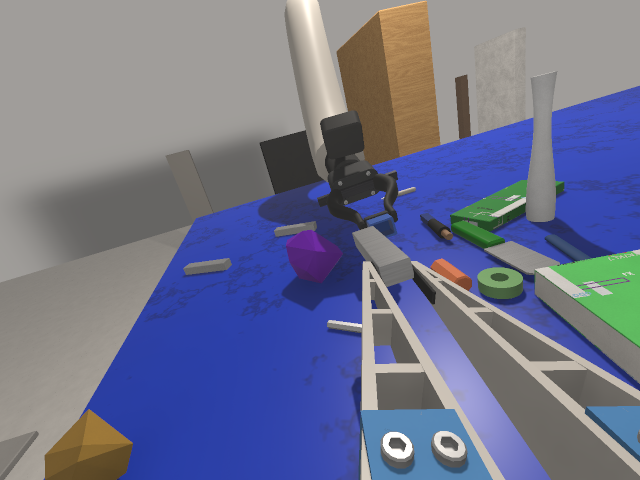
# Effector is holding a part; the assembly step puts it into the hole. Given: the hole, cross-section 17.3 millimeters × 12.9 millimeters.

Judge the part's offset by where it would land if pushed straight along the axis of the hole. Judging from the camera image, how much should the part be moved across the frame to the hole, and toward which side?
26 mm toward the right
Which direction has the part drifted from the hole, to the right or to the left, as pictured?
It has drifted to the left.
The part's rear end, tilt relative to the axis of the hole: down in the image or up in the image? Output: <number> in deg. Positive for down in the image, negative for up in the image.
-0.1
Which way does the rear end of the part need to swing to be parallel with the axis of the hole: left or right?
Left
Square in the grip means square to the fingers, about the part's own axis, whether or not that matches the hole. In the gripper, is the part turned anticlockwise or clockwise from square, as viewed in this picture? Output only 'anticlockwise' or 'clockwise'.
anticlockwise
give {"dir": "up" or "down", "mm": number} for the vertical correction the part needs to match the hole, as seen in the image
{"dir": "down", "mm": 8}
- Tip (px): [364, 236]
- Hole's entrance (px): [383, 229]
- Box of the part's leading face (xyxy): [351, 225, 377, 247]
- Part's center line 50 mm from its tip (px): [386, 260]
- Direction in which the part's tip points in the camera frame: [-0.08, -0.26, 0.96]
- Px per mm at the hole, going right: 1.1
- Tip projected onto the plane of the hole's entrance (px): [353, 220]
